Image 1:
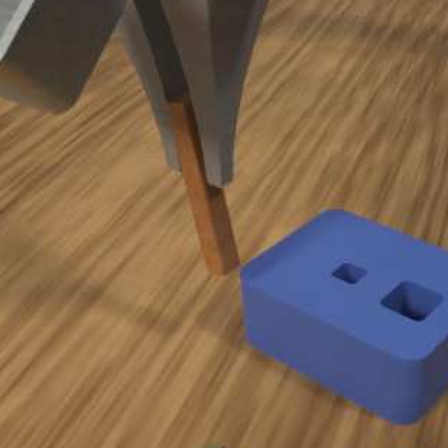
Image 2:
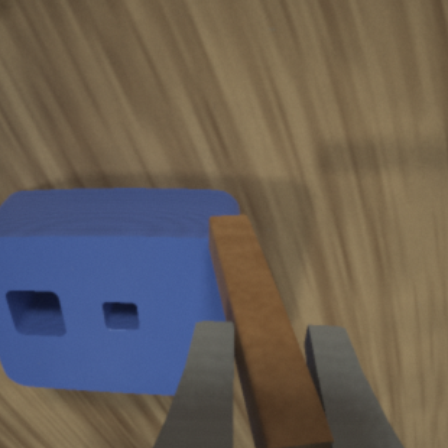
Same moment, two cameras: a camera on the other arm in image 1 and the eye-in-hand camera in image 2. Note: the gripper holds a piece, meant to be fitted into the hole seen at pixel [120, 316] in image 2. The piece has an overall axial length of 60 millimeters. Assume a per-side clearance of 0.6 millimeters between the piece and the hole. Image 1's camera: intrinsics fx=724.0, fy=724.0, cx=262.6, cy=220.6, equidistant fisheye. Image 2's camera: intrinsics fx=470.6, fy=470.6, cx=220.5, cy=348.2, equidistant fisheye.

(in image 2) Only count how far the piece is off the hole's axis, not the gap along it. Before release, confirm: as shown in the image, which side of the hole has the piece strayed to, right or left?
Right
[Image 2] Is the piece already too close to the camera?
Yes
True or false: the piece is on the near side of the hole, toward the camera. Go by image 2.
True
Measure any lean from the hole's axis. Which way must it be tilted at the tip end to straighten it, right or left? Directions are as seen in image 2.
right
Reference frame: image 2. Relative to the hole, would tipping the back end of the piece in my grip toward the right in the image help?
No
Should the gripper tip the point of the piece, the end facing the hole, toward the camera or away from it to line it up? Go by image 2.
Toward the camera
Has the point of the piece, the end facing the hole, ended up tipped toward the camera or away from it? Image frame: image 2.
Away from it
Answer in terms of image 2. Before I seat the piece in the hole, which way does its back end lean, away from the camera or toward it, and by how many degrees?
Toward the camera, by 2 degrees.
